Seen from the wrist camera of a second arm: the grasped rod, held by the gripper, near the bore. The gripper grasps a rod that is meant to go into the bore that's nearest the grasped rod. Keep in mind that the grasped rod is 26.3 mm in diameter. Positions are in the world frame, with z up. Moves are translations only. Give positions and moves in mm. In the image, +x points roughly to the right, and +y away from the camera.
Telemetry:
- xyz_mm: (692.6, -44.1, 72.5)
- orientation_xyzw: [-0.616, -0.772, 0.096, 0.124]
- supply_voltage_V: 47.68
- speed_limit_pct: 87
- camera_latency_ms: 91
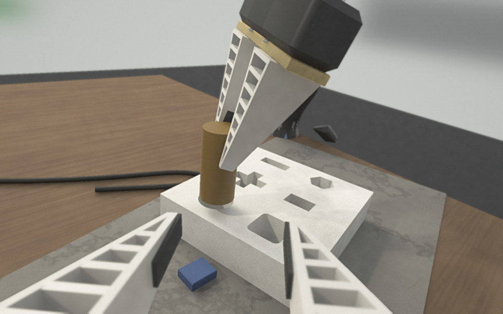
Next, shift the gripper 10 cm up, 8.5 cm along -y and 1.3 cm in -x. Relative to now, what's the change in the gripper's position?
(-13.0, -85.0, 100.0)
